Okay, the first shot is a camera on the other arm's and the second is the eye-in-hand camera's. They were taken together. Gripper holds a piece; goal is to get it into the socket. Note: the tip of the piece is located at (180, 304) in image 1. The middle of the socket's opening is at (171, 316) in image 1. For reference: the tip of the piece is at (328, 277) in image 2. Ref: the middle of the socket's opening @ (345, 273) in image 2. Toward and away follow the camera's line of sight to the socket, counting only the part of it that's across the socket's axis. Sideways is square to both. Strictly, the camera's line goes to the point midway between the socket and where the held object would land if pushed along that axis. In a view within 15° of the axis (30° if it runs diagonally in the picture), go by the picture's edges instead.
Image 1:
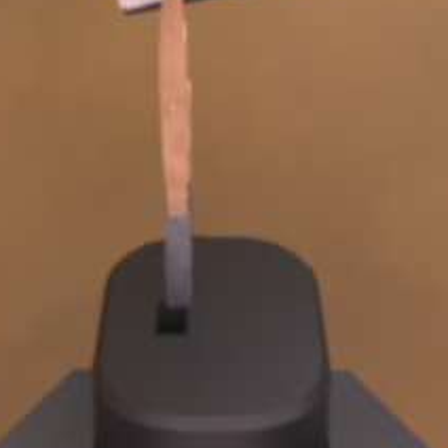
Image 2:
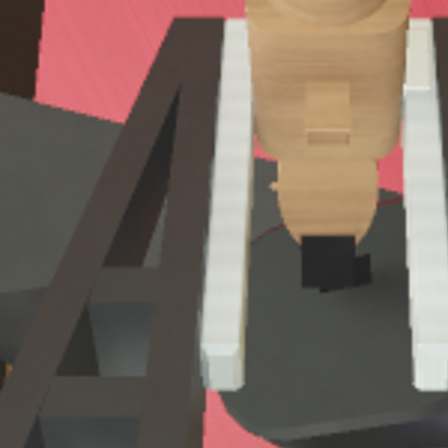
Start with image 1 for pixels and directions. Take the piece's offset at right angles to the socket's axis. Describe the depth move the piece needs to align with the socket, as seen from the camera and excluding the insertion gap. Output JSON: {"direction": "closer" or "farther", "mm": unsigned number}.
{"direction": "farther", "mm": 1}

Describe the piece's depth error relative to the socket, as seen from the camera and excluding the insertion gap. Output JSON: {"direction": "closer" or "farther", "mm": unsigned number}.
{"direction": "closer", "mm": 1}

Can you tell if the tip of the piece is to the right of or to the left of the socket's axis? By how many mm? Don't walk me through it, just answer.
Right, 1 mm

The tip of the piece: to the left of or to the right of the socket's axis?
Right

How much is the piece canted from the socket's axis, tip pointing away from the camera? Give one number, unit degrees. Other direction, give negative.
-28

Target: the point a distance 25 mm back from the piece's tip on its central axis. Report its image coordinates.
(173, 29)

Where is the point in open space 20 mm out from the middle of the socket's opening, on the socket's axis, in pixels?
(169, 119)

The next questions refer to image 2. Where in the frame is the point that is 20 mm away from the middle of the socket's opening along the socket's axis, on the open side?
(231, 189)

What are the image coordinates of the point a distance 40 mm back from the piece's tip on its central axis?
(327, 29)

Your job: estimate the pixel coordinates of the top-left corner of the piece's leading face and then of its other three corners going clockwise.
(302, 265), (353, 265), (353, 288), (302, 288)

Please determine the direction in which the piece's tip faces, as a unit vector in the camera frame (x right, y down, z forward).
[0.00, 0.53, 0.85]

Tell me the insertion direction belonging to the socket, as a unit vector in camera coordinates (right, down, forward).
[0.46, 0.44, 0.77]

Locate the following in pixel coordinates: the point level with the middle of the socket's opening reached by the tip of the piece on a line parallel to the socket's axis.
(337, 284)

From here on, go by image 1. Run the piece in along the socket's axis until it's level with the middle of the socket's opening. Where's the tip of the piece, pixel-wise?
(180, 321)
